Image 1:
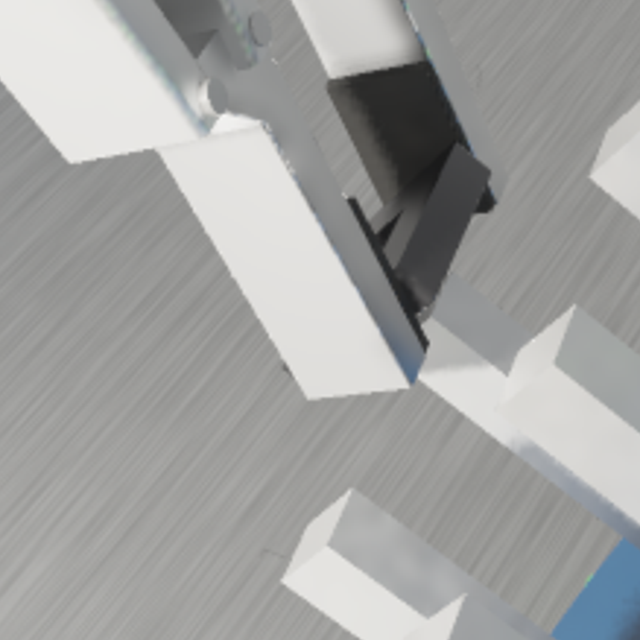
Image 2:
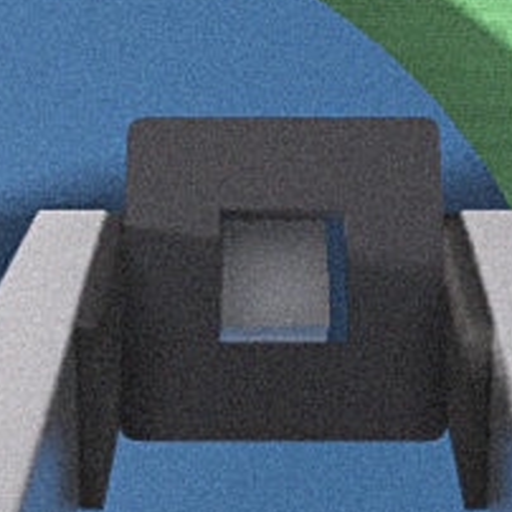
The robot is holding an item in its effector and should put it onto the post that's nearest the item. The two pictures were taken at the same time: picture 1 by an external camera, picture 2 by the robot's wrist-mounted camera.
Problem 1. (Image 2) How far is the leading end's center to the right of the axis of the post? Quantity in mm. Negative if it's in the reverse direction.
1.2

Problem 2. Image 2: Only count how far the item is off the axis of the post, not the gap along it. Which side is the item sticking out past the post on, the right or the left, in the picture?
right

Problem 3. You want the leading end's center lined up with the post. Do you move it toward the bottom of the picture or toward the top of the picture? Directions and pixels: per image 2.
up

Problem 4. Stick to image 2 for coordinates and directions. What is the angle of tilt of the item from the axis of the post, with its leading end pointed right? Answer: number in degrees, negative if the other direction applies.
1

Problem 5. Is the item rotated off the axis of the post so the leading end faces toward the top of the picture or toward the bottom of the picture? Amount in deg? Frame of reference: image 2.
up, 1°

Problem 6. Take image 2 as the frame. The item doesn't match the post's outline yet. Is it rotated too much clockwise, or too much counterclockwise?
It's rotated too much clockwise.

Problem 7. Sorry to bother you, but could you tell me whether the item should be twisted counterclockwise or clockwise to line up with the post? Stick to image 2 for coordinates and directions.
Counterclockwise
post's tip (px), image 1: (419,312)
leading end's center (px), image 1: (405,284)
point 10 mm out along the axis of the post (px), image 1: (369,272)
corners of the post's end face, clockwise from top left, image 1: (409,308), (451,270), (430,316), (387,354)
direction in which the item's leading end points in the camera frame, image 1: [0.76, 0.57, 0.30]
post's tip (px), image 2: (273,271)
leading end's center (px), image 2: (284,282)
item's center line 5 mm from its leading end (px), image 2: (283,276)
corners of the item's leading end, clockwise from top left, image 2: (135,131), (433,130), (442,441), (126,441)
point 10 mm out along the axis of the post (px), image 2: (272,259)
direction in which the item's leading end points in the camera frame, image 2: [0.01, 0.29, 0.96]
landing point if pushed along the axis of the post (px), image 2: (284,287)
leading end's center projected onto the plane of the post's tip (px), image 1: (428,302)
